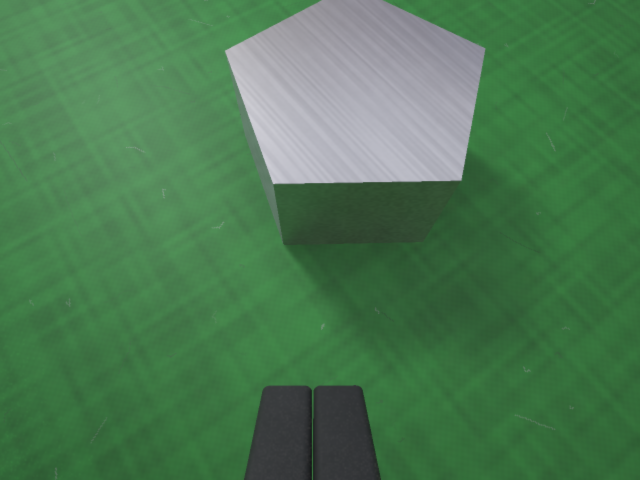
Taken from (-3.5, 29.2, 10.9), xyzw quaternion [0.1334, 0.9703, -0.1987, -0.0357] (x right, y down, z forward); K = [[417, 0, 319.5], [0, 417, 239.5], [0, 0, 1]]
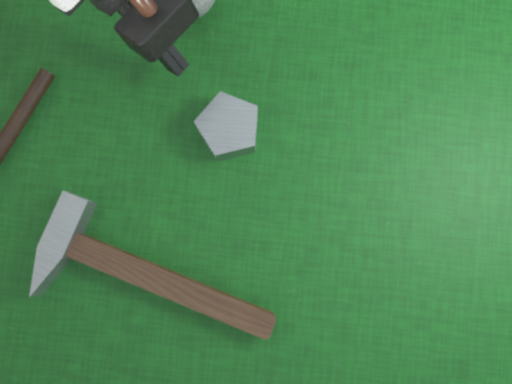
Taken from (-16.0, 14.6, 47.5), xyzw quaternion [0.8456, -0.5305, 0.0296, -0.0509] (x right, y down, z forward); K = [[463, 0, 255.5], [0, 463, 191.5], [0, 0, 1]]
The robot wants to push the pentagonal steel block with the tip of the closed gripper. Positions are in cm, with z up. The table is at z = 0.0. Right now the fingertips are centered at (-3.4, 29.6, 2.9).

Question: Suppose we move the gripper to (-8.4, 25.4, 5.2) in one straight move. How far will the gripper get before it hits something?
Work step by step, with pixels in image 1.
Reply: Path of the gripper's tip: (312, 442) to (523, 108)
Height above the table: 2.9 cm to 5.2 cm
Nothing is in the way.
Answer: All the way
